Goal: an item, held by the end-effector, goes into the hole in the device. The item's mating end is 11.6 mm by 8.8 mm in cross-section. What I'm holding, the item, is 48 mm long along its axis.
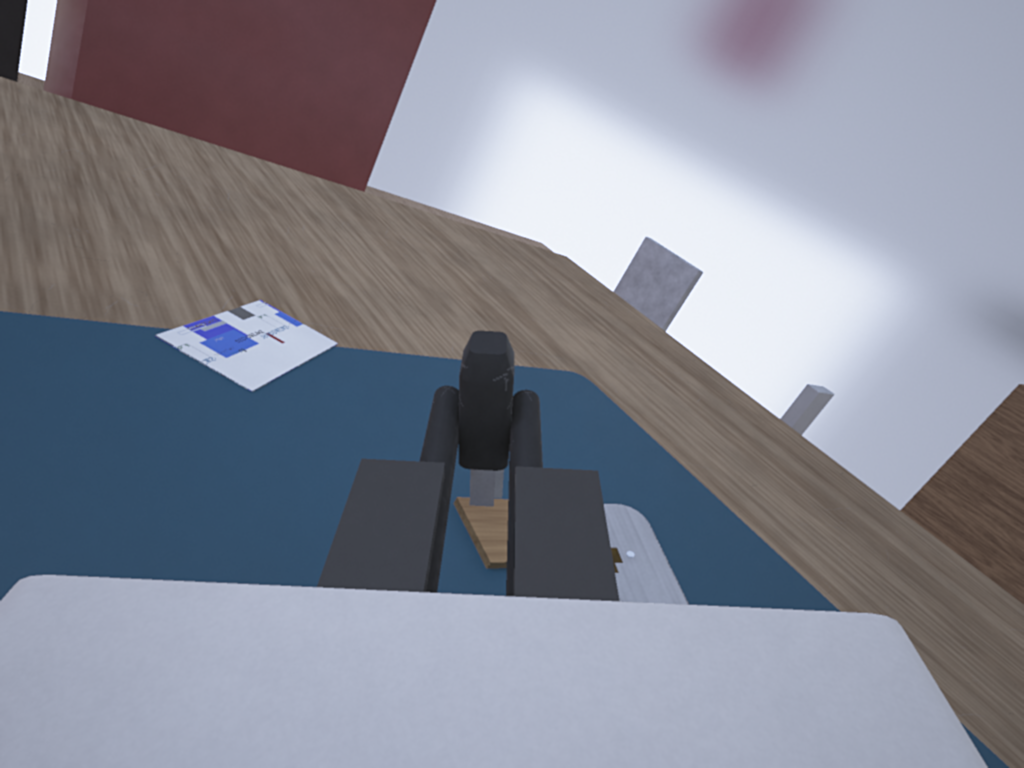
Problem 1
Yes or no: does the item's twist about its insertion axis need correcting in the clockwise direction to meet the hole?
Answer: No

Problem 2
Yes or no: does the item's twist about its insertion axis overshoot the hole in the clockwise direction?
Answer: Yes

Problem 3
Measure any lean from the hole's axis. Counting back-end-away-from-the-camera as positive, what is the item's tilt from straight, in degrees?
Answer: -4 degrees

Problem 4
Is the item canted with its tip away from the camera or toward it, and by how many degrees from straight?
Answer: Tip away from the camera, 4°

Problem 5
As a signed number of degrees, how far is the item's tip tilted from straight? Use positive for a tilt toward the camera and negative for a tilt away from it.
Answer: -4°

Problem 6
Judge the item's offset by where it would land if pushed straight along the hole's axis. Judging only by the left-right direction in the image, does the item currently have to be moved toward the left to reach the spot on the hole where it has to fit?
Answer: No

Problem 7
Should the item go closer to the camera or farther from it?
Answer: Closer

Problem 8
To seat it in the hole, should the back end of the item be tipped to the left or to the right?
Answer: right

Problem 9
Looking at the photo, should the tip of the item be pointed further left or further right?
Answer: It should be pointed further left.
